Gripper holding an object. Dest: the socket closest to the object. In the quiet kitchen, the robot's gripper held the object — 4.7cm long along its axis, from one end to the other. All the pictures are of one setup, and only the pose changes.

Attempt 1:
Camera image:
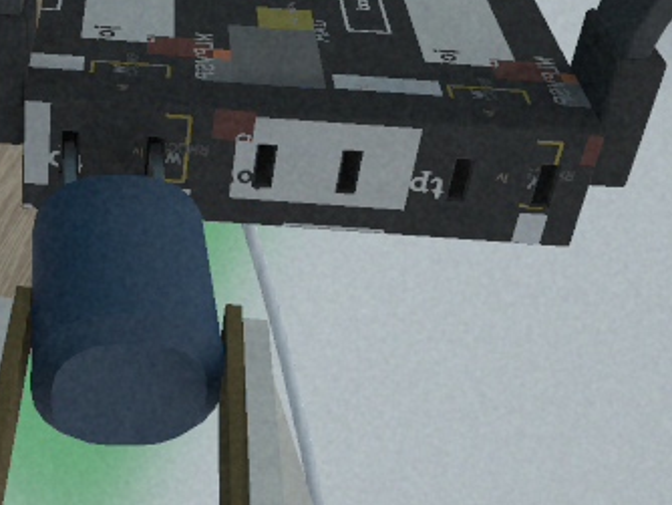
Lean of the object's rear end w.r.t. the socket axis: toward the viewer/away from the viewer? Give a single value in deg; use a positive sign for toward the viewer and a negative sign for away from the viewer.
-3

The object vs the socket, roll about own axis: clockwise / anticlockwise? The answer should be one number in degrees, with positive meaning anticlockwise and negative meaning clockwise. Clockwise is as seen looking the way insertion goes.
0

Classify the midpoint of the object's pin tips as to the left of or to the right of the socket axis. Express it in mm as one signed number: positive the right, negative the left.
0
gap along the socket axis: 1 mm

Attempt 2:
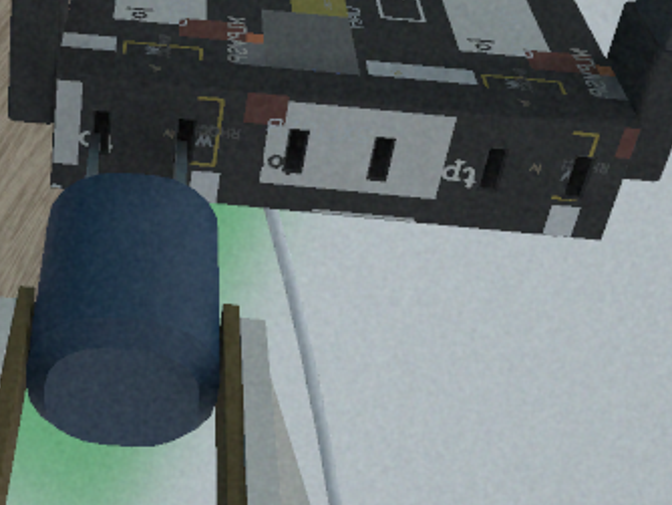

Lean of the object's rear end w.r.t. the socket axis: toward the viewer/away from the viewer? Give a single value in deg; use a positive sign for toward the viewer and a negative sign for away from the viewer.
-5

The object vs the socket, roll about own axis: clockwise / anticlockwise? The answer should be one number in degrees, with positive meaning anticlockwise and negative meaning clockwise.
+1

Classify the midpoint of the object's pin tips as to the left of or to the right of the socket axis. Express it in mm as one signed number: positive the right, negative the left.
0
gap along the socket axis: 2 mm

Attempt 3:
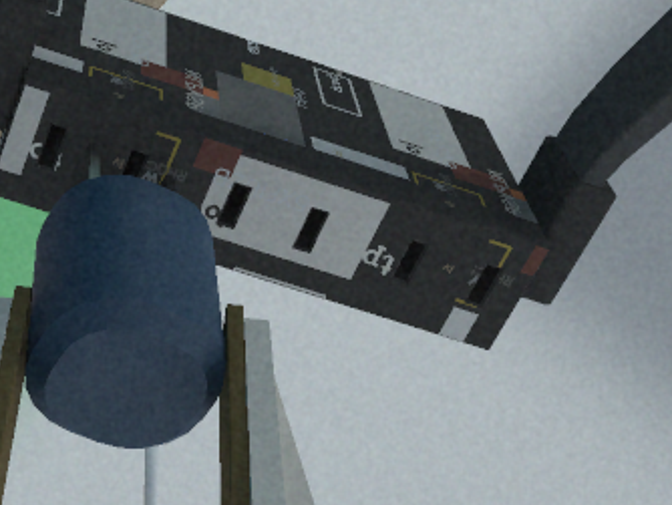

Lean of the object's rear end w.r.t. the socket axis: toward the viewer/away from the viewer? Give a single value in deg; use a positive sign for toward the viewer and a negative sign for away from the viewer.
-4

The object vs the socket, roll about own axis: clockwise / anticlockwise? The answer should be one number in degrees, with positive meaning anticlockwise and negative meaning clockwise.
-9

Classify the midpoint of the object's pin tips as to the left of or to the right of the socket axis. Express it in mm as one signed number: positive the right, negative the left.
+5
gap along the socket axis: 1 mm

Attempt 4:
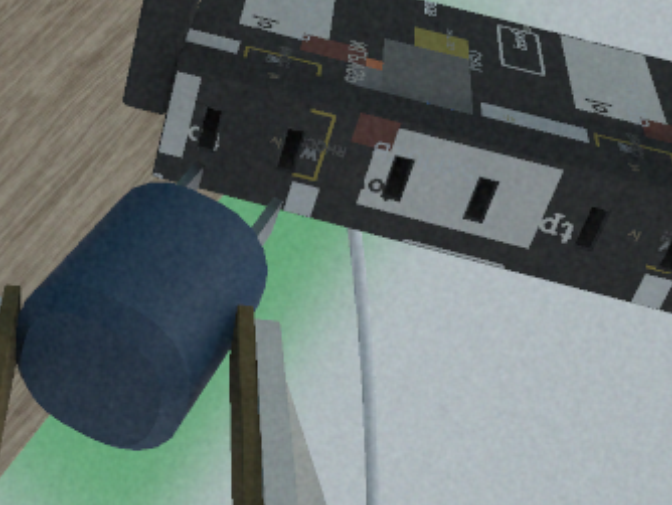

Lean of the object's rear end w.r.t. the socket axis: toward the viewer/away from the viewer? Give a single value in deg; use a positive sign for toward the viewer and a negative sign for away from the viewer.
0

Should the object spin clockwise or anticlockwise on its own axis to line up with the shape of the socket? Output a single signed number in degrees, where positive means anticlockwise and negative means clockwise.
+3

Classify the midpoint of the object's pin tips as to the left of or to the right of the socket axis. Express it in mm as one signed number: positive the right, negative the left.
0
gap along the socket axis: 9 mm

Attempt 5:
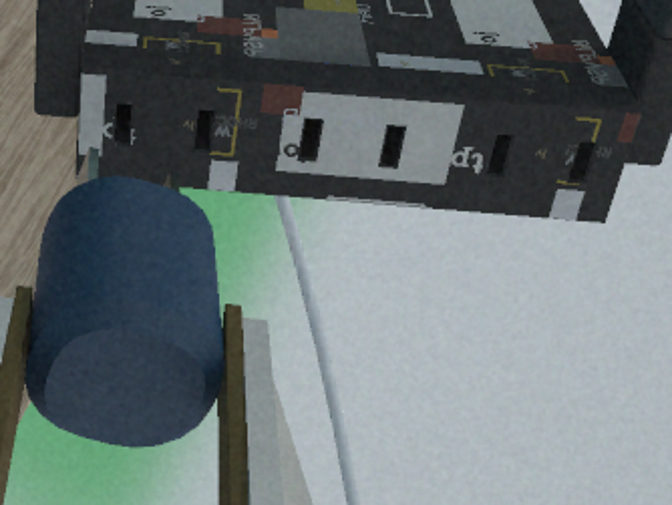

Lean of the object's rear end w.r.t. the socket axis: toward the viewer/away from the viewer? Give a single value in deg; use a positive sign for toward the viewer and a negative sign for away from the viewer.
+1

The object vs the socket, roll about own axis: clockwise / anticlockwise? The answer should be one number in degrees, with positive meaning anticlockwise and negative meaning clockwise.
-15

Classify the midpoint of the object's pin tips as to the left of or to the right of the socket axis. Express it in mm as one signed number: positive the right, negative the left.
-5
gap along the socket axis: 10 mm

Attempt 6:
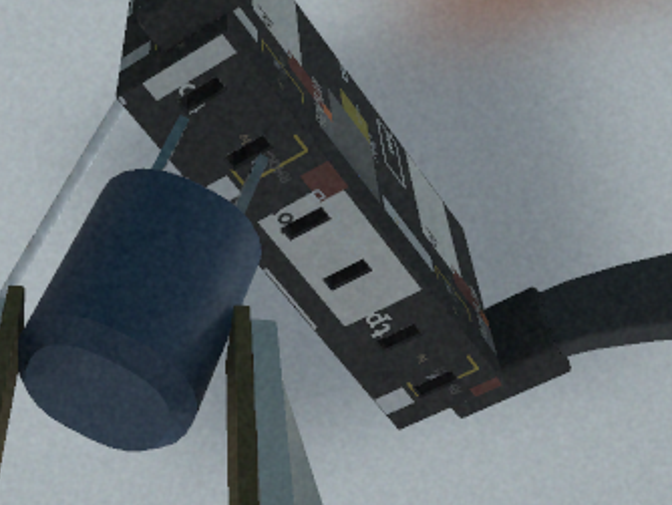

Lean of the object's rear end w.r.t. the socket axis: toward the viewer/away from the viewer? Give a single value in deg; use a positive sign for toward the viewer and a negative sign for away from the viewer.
-9

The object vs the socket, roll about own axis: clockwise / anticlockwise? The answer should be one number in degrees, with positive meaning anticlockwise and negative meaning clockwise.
+35

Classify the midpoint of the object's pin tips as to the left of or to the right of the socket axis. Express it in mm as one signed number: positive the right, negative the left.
-1
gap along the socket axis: 11 mm

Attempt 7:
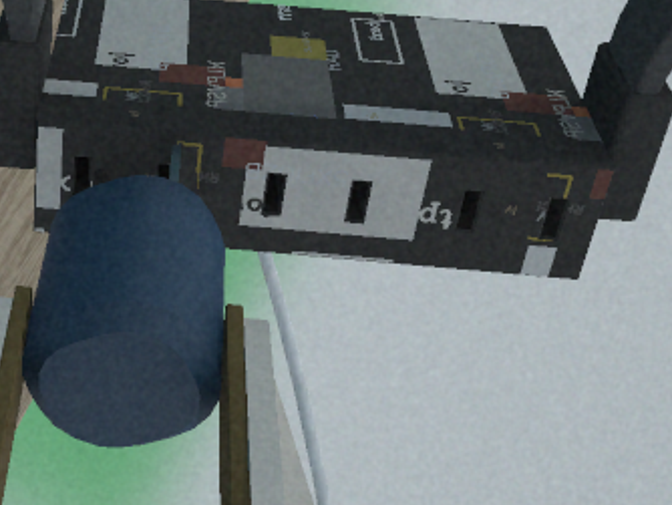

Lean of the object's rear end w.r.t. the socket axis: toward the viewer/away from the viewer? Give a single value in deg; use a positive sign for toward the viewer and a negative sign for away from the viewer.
0

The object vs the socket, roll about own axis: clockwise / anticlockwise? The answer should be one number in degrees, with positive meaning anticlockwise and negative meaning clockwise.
+28

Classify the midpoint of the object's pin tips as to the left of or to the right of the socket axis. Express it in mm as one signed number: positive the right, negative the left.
+3
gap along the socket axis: 0 mm

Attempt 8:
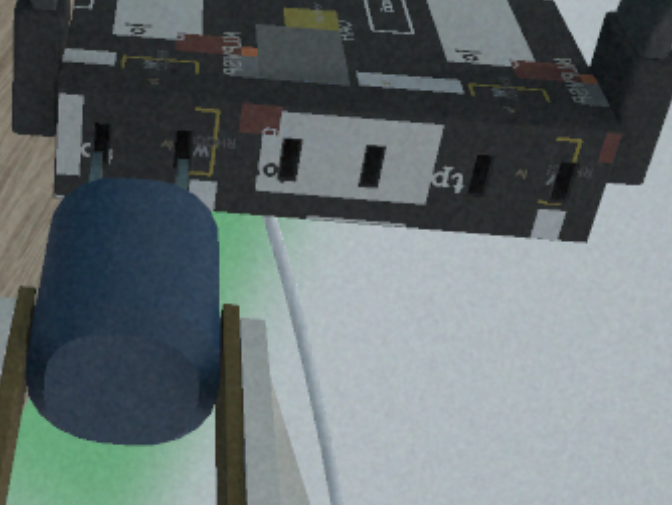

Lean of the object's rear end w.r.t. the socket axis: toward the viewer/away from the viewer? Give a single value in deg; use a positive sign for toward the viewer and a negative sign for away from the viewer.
0

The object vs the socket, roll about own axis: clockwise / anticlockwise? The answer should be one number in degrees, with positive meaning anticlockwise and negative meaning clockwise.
0

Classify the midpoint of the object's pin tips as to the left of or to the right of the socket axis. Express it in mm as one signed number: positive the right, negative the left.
0
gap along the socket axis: 7 mm
